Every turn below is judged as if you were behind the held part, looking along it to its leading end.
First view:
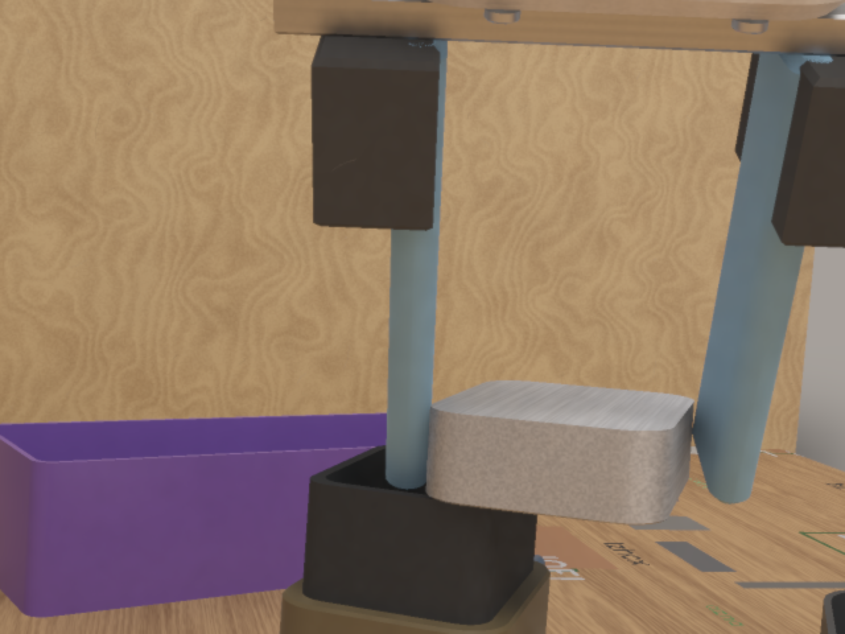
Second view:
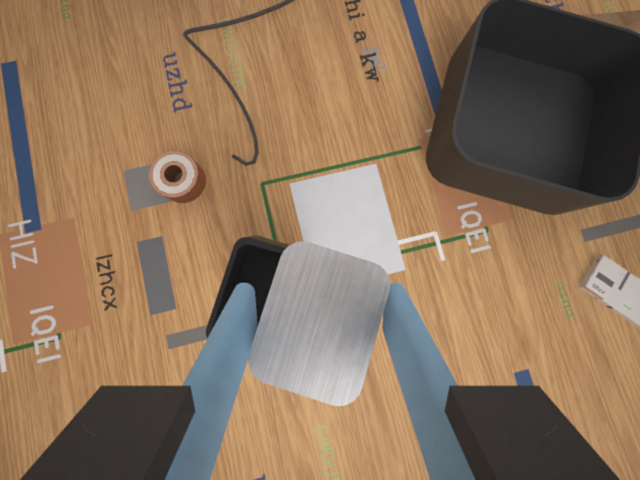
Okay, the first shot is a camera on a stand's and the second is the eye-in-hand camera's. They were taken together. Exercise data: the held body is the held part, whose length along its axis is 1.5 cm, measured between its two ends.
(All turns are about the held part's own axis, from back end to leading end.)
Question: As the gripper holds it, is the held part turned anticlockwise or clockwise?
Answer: clockwise

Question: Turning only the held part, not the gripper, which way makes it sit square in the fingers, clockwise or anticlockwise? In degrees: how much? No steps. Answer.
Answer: anticlockwise, 17°
